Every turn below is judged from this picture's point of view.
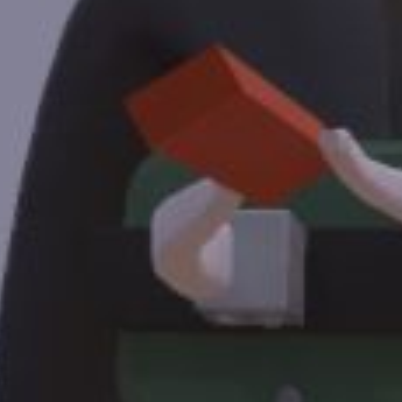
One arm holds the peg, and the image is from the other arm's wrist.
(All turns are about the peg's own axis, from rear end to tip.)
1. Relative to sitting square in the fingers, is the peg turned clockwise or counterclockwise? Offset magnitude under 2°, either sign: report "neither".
counterclockwise
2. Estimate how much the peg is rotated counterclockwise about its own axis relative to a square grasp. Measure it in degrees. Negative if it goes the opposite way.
30
